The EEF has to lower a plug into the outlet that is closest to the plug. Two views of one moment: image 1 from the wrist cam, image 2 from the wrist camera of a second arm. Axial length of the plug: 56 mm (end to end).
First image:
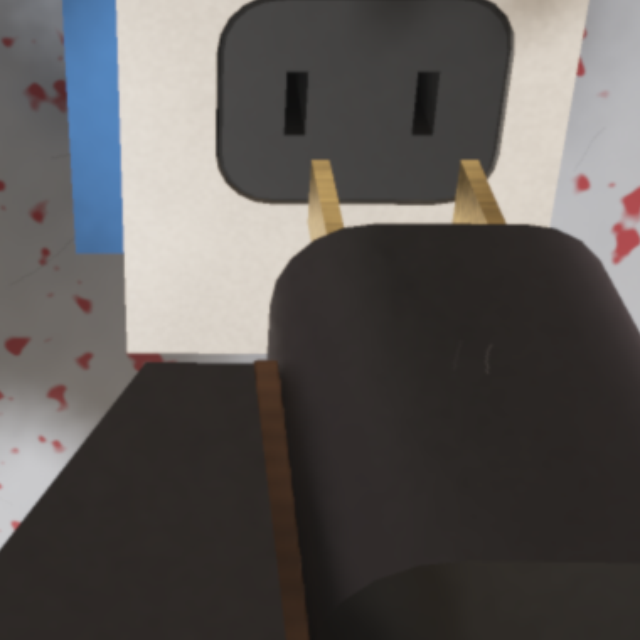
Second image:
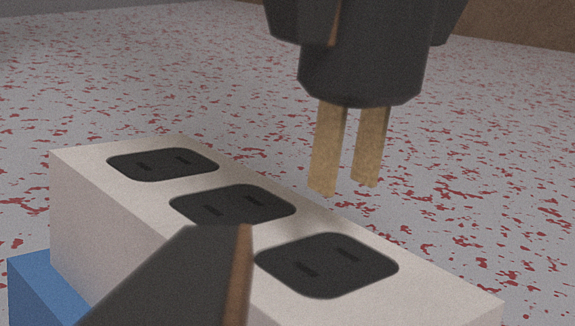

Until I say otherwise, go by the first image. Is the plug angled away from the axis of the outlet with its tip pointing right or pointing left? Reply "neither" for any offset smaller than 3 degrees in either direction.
neither
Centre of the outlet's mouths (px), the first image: [360, 103]
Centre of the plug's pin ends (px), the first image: [390, 190]
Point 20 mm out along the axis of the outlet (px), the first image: [386, 203]
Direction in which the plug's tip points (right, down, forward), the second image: [-0.13, 0.94, 0.32]
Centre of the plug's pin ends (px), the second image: [342, 188]
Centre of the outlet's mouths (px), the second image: [326, 261]
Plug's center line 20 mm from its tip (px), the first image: [430, 321]
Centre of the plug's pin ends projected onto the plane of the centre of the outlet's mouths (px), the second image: [330, 261]
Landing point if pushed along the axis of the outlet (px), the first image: [368, 107]
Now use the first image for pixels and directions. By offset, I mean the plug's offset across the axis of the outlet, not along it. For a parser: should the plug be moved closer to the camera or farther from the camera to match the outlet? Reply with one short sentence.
It should be moved closer to the camera.
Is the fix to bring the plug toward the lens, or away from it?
Toward the lens, 0.6 mm.
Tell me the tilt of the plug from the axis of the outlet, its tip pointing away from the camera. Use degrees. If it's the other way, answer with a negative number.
0
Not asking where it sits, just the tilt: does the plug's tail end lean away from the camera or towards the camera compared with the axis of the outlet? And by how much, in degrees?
0 degrees
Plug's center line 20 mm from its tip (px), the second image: [357, 92]
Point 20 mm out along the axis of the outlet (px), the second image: [339, 174]
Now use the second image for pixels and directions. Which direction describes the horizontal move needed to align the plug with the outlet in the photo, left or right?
Left
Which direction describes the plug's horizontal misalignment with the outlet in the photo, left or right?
Right
